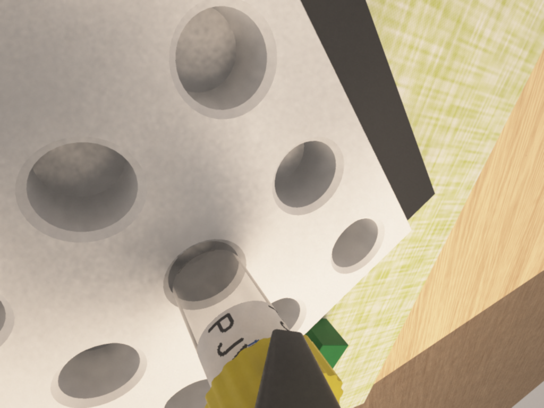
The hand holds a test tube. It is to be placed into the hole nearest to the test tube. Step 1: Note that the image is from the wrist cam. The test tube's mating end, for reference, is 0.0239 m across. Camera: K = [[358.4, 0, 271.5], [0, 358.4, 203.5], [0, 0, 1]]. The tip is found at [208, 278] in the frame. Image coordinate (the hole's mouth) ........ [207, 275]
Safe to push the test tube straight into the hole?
Yes. It's lined up and straight, so guide it straight in.
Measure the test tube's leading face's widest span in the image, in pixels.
67 px
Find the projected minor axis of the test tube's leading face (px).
47 px
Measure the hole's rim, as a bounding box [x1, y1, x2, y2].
[169, 244, 241, 305]
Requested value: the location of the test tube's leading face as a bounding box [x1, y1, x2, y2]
[175, 251, 238, 304]
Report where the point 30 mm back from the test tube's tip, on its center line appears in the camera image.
[246, 348]
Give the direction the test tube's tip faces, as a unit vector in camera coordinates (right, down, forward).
[-0.47, -0.46, 0.76]
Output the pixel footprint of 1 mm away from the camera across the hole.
2.2
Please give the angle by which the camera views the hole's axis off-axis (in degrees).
44°
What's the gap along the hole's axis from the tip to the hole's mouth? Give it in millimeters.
1.4 mm
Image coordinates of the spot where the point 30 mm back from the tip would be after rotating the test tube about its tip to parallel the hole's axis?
[246, 348]
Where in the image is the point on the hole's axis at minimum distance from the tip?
[208, 278]
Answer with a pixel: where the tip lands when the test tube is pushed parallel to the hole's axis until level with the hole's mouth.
[207, 275]
